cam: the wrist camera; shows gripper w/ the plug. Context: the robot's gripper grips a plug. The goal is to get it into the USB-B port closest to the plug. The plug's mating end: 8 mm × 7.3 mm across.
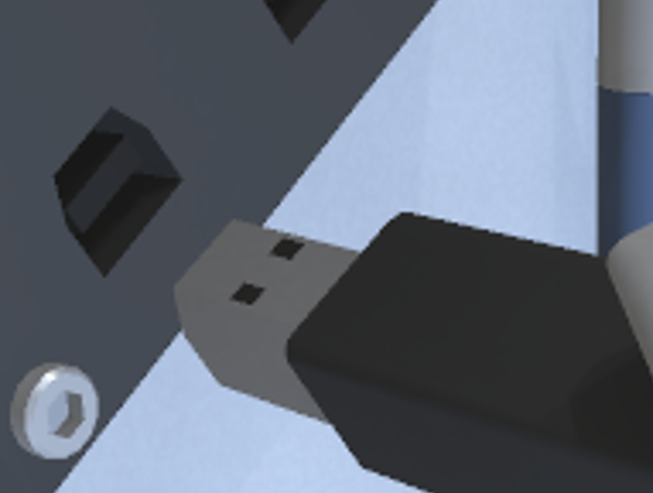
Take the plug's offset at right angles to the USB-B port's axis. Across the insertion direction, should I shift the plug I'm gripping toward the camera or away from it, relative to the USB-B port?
I should shift it toward the camera.

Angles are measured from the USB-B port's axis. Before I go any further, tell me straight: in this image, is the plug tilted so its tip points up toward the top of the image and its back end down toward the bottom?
Yes

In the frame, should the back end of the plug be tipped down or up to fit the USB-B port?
up

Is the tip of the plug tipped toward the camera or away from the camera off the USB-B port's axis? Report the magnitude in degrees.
Away, 3°

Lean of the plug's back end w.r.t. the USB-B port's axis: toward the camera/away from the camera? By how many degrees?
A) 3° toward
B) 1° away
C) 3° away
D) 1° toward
A
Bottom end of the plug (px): (229, 294)
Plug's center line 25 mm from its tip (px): (573, 398)

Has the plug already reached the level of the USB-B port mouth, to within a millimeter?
No
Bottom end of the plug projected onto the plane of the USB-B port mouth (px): (127, 273)
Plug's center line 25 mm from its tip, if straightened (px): (597, 371)
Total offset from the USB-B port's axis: 5.8 mm
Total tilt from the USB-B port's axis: 5°
